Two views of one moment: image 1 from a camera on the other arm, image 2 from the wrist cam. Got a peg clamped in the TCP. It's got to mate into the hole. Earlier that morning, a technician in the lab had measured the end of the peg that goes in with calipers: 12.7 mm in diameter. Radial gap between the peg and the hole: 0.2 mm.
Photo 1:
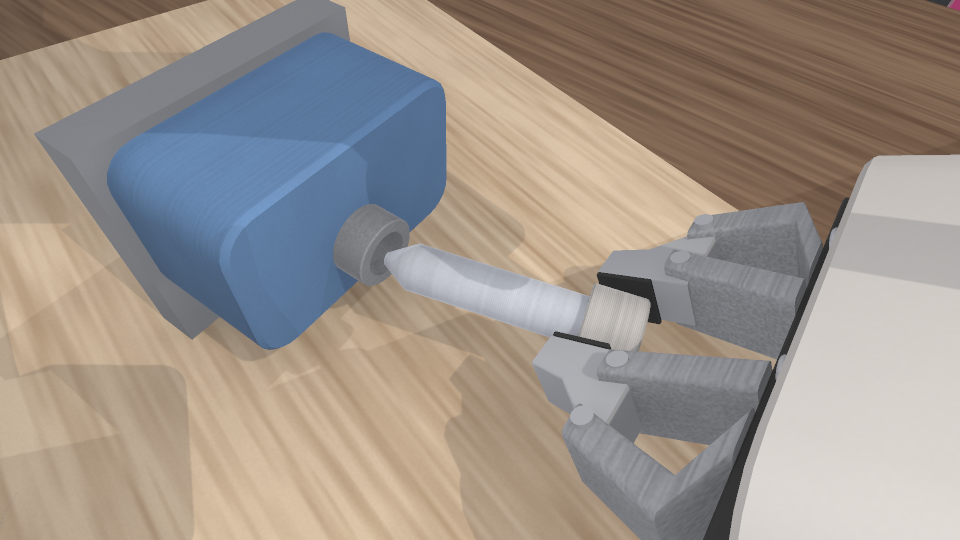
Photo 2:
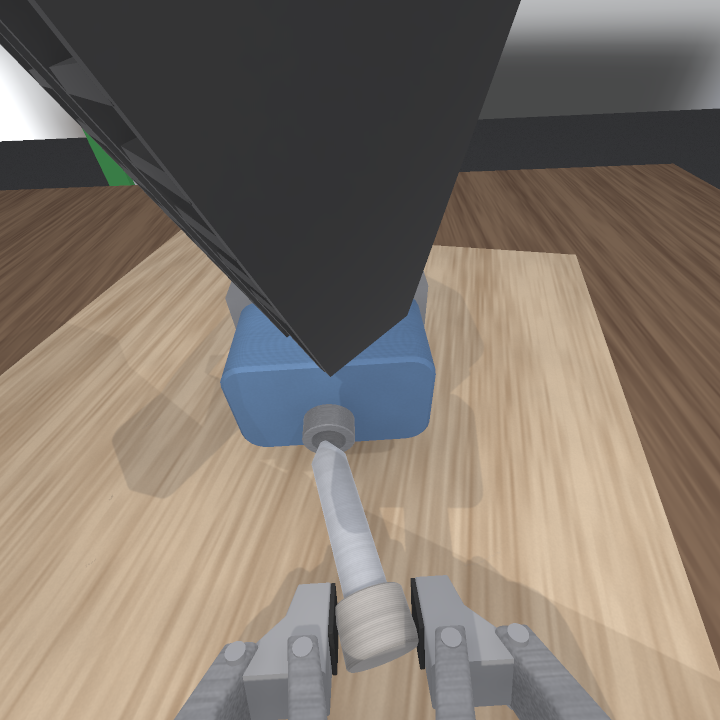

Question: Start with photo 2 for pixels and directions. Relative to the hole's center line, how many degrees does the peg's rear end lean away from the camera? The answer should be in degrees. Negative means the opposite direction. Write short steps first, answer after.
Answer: If it were straight, the peg would be seen about 56° from end-on
It's seen about 55° from end-on
Its rear end leans 56 - 55 = 1° toward the camera, so its tip points away from the camera
So: -1
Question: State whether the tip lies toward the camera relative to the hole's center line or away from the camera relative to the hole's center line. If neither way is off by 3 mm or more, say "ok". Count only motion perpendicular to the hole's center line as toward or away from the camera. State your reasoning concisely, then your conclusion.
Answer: Photo 2: tip at (324, 443), hole at (328, 440)
Photo 1: tip at (386, 258), hole at (386, 253)
Let g be the gap along the axis, d the offset away from photo 2's camera, and s the offset to the right in photo 2
s ≈ -1.7 mm
In photo 2 it looks 0.9 mm out along the axis: 0.83 g + 0.56 d = 0.9
In photo 1 it looks 1.1 mm across the axis (down is positive): 0.6 d - 0.8 s = 1.1
Solving: g = 1.4 mm, d = -0.4 mm
So: ok
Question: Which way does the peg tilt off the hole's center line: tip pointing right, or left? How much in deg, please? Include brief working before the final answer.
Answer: Tip at (324, 443)
50 mm back along its center line: (364, 586)
If it were straight, that would be at (320, 596)
The difference has a component of 44.4 px right
At about 3.57 px/mm, that's 44.4 / 3.57 = 12.4 mm
Its rear end leans asin(12.4 / 50) = 14° that way, so its tip points left
So: left, 14°
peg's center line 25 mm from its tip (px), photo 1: (475, 286)
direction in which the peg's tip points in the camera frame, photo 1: [-0.94, -0.29, 0.19]
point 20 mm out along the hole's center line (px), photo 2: (328, 490)
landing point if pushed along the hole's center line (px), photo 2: (324, 440)
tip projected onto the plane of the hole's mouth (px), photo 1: (382, 255)
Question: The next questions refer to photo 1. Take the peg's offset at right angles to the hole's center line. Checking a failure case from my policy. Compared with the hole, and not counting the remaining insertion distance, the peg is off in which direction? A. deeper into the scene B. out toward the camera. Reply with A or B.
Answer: B
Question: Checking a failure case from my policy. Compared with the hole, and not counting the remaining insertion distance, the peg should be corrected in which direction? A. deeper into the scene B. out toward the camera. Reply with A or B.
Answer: A
